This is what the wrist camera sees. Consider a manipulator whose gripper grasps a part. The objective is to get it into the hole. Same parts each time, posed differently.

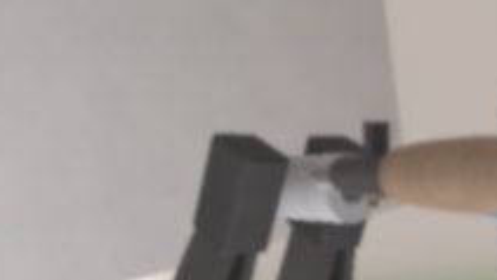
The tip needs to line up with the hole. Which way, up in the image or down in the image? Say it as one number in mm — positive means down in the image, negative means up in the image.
+2
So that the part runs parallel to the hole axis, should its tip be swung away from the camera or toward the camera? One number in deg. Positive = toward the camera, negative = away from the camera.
+5
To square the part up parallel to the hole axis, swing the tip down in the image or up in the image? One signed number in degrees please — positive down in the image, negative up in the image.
0
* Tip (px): x=323, y=174
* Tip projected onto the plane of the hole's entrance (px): x=322, y=174

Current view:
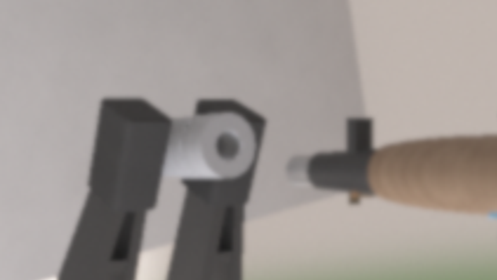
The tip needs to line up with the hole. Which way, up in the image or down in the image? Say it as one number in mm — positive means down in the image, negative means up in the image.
-4
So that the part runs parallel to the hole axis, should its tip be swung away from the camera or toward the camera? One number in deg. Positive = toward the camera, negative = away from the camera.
-3
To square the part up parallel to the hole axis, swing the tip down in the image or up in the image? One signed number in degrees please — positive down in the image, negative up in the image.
+1
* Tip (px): x=297, y=170
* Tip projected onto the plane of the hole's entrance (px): x=233, y=170

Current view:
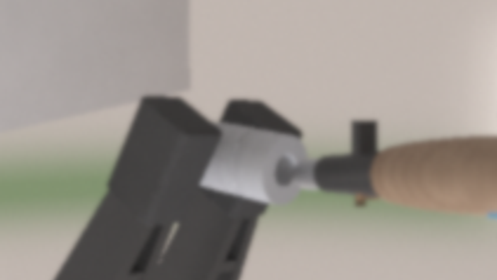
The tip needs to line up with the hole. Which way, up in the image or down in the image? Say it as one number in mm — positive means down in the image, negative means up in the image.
0
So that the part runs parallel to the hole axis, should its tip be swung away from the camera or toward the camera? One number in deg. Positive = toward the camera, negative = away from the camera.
+15
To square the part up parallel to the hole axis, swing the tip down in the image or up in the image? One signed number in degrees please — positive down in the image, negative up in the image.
-8
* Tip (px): x=304, y=173
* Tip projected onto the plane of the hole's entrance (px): x=290, y=170

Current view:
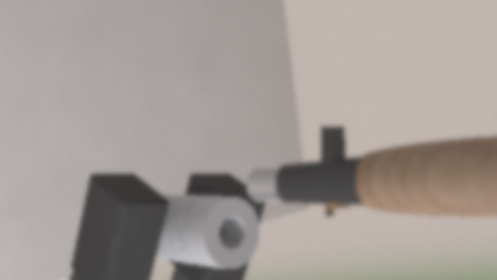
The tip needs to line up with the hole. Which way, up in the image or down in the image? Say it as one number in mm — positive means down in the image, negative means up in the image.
+8
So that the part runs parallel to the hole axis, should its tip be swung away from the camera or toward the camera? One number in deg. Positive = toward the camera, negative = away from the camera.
-13
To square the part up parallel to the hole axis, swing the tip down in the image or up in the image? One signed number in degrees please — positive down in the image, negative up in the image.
-3
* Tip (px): x=256, y=184
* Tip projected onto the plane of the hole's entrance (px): x=220, y=183

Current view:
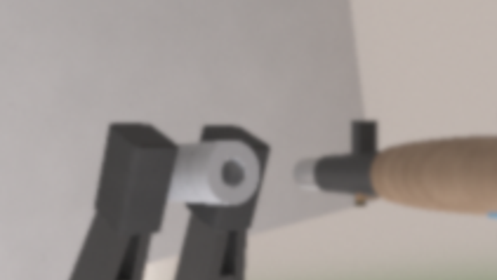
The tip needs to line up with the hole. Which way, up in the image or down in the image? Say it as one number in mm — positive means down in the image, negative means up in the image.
0
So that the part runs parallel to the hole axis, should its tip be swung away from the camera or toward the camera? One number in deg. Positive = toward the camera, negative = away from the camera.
0
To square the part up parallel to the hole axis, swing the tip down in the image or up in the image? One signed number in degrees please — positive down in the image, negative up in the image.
0
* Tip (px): x=304, y=173
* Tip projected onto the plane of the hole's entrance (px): x=233, y=172

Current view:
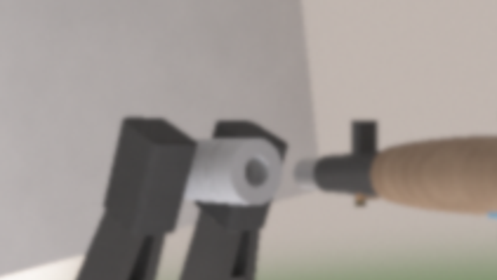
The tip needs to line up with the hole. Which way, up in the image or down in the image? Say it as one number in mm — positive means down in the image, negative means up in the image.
0
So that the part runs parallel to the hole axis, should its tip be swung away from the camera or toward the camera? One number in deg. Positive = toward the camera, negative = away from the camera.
+4
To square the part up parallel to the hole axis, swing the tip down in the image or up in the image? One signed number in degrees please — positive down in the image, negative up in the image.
-1
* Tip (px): x=304, y=173
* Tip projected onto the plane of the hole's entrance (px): x=256, y=171

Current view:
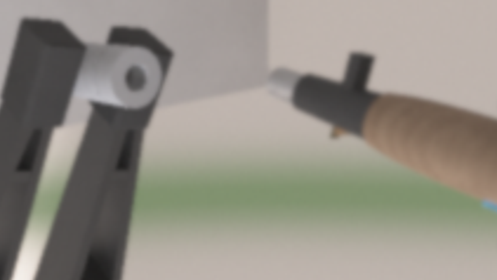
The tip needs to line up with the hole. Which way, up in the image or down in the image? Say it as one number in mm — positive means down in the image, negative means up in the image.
+3
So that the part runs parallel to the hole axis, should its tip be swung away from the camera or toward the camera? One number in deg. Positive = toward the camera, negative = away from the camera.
-8
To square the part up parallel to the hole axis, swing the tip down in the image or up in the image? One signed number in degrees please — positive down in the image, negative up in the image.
+10
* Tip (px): x=276, y=81
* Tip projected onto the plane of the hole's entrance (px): x=131, y=62
